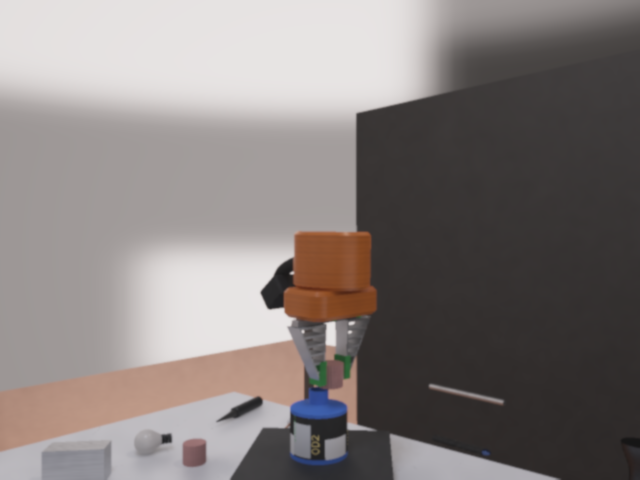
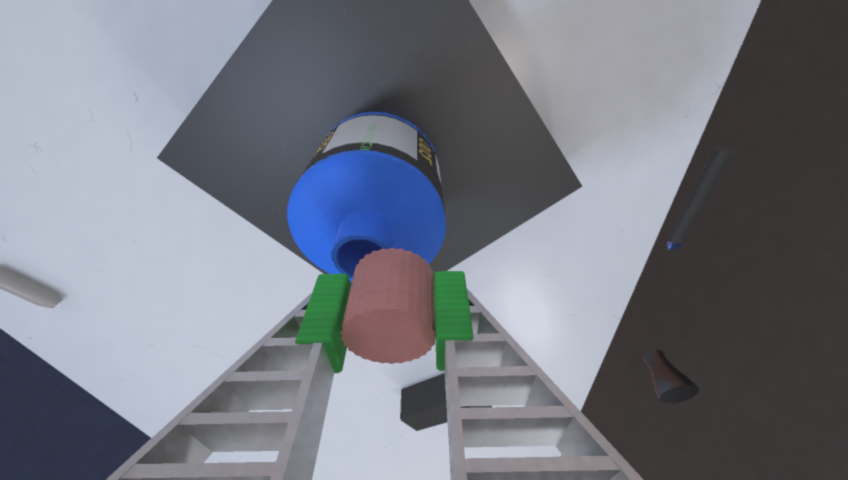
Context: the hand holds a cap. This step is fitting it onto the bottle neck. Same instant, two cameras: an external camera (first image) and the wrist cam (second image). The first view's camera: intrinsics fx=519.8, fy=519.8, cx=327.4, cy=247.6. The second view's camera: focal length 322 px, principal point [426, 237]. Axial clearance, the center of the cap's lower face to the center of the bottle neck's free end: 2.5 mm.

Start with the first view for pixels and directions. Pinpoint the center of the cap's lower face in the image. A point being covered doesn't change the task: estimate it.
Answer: [330, 385]
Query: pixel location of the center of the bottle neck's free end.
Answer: [318, 389]
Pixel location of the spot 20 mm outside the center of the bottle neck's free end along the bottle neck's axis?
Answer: [318, 367]
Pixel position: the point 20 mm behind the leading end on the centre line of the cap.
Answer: [330, 364]
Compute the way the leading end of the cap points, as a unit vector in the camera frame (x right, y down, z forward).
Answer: [-0.01, 1.00, 0.03]
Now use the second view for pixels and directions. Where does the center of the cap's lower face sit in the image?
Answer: [394, 277]
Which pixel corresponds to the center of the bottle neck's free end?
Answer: [361, 259]
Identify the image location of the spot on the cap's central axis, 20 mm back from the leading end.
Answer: [389, 333]
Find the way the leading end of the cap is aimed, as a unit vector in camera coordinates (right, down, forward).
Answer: [-0.01, -0.63, 0.78]
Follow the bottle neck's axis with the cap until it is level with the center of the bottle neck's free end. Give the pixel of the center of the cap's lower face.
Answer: [394, 272]
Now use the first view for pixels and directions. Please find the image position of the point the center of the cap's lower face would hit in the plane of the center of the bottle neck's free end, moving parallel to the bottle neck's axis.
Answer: [330, 388]
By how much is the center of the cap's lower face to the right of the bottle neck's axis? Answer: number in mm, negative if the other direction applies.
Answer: 10.8
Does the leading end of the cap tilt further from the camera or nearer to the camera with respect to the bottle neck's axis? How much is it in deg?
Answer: further, 2.4°
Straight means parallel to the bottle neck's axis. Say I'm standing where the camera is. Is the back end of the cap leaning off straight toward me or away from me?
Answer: Toward
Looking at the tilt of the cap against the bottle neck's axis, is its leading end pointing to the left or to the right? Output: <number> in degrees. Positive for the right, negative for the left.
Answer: -0.9
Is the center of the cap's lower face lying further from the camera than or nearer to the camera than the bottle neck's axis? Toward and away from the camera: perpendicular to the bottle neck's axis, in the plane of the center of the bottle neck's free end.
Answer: further
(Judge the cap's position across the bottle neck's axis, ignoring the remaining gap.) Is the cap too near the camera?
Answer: No
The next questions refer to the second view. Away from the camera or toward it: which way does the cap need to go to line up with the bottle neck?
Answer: toward
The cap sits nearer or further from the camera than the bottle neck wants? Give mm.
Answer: Further, 3.7 mm.
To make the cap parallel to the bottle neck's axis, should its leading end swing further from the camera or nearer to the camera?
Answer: further
